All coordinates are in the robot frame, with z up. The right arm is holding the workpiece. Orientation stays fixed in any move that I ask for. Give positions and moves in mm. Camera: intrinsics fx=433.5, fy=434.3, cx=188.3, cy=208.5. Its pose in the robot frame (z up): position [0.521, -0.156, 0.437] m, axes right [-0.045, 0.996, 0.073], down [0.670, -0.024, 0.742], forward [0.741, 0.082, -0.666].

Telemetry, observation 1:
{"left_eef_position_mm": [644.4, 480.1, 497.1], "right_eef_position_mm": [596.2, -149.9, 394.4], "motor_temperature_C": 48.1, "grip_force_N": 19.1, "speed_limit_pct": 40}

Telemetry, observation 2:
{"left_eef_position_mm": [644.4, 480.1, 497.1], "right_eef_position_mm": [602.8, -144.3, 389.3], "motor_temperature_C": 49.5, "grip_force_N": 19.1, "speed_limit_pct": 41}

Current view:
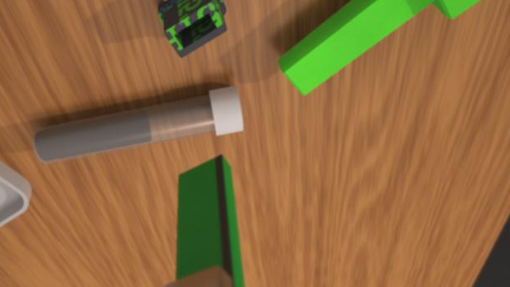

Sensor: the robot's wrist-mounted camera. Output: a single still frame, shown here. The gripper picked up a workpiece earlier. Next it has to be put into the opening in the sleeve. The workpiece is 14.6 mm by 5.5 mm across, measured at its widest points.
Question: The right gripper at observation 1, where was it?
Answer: [596.2, -149.9, 394.4]
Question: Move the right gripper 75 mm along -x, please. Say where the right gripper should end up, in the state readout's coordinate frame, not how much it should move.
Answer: [527.8, -144.3, 389.3]
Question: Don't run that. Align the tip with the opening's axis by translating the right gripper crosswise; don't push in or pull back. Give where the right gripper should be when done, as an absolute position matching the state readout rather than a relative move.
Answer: [599.7, -140.5, 389.3]
